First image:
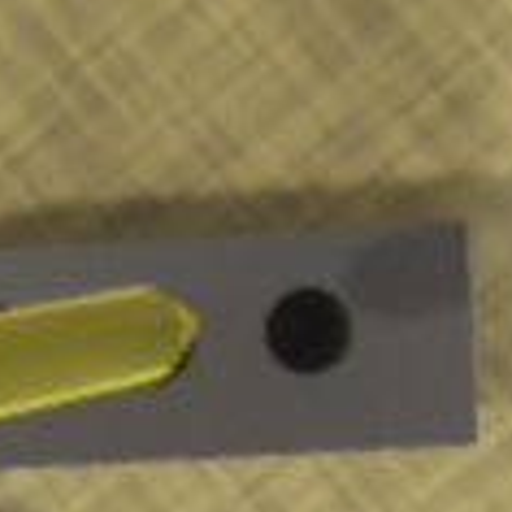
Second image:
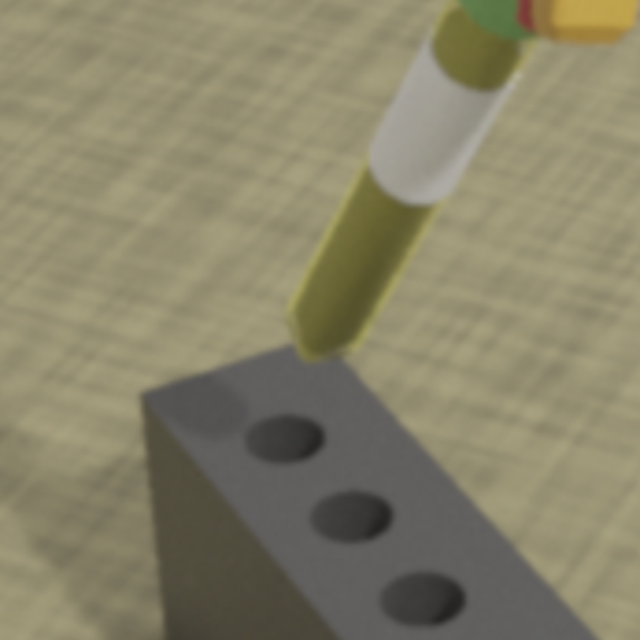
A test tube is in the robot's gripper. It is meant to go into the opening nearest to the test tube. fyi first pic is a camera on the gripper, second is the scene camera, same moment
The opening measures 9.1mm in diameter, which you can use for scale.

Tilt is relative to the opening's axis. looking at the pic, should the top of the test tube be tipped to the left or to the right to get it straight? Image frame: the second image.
left

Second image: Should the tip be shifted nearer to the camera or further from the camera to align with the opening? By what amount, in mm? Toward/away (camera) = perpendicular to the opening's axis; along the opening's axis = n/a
Nearer, 2 mm

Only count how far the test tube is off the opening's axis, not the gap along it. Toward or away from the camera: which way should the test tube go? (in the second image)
Toward the camera

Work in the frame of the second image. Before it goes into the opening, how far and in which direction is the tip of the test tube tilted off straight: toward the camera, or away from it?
29° away from the camera
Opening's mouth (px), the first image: x=151, y=340
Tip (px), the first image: x=187, y=323
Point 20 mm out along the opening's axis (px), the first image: x=149, y=349
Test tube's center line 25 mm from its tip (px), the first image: x=32, y=357
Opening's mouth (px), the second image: x=351, y=516
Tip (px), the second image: x=308, y=353
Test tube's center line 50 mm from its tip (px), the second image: x=445, y=106
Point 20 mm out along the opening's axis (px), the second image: x=343, y=363
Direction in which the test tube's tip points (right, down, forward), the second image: [-0.30, 0.36, 0.88]
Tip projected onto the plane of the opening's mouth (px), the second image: x=317, y=504
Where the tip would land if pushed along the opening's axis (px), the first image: x=186, y=317

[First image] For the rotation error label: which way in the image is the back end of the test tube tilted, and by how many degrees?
Left, 32°

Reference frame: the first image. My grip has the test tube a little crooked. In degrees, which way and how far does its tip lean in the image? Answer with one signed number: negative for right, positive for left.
-32°
